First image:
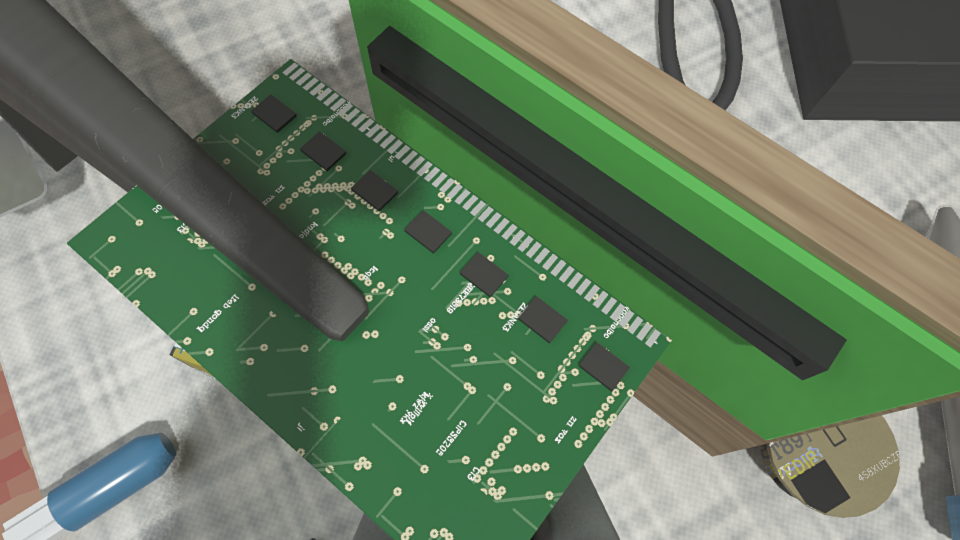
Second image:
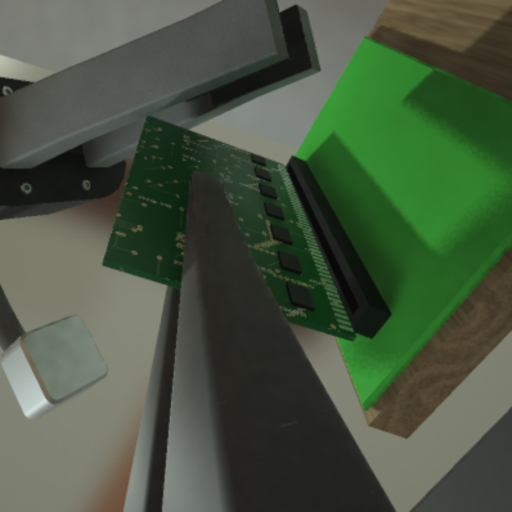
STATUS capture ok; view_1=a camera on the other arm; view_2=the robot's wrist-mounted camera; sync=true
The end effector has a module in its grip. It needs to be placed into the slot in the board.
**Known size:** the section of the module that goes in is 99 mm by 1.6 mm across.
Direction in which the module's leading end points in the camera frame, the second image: [0.93, 0.31, 0.17]
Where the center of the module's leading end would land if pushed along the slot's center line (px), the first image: x=494, y=160
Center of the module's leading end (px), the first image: x=467, y=190
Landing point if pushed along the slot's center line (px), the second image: x=333, y=238
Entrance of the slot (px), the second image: x=313, y=219
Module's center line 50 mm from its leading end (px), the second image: x=158, y=176
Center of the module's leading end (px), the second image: x=309, y=227
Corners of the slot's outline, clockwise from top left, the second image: x=290, y=164, x=357, y=303, x=351, y=312, x=287, y=169
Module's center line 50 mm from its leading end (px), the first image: x=290, y=375
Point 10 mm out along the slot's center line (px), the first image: x=541, y=240
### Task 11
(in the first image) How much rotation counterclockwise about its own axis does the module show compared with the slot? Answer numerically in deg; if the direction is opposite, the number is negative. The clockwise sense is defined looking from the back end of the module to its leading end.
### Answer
-1
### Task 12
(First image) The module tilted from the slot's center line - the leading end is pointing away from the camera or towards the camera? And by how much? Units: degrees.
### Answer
Away, 4°
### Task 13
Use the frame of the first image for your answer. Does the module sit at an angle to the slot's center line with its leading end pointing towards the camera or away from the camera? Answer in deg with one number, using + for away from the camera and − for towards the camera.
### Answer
+4
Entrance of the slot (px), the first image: x=572, y=204
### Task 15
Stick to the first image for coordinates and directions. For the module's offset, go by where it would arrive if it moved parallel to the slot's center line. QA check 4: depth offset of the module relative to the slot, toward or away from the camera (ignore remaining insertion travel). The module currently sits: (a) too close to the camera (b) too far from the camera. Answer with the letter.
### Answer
b
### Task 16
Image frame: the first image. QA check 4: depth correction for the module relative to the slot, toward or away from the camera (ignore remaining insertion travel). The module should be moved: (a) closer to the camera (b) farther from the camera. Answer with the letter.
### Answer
a
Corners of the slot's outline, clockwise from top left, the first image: x=383, y=66, x=798, y=359, x=789, y=362, x=385, y=75
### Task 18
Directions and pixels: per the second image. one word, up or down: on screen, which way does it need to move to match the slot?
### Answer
up
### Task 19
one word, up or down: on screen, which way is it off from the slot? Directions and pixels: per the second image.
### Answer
down
